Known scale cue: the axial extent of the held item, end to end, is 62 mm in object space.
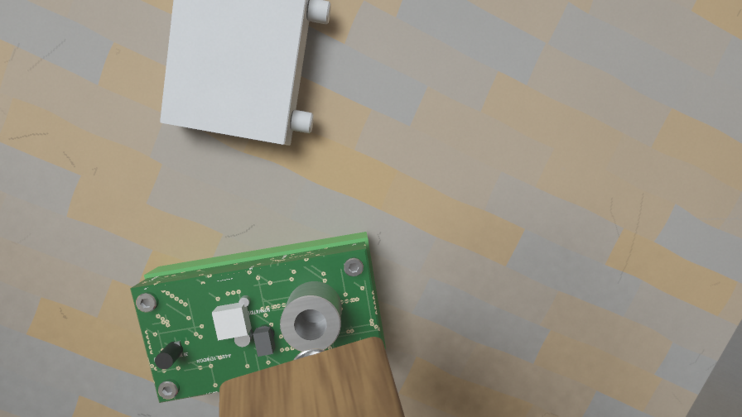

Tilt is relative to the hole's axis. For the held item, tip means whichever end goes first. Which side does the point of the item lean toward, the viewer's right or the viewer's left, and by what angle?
The viewer's left, 15°

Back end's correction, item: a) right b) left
b

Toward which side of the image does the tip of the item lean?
Left

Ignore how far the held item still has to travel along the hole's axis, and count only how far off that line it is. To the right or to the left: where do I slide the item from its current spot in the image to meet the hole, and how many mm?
To the left, 2 mm

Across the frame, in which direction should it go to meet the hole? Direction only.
left

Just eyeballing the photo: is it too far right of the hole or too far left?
It's too far right.

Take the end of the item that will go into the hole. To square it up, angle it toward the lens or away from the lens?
Away from the lens

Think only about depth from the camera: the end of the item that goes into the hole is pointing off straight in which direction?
Toward the camera

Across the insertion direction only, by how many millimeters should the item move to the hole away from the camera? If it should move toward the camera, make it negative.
+4 mm

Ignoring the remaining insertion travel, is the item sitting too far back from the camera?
No.
